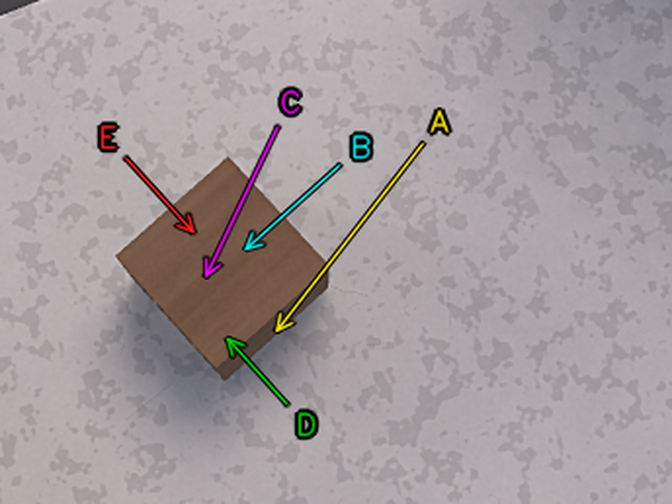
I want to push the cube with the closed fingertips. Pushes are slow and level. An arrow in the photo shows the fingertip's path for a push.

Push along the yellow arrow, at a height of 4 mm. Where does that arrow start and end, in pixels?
From (422, 143) to (277, 330)

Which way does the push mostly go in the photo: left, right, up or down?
down

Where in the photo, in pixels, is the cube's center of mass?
(226, 272)

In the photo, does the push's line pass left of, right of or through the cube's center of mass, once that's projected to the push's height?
Right of it

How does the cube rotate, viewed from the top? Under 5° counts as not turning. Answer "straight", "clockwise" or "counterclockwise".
clockwise
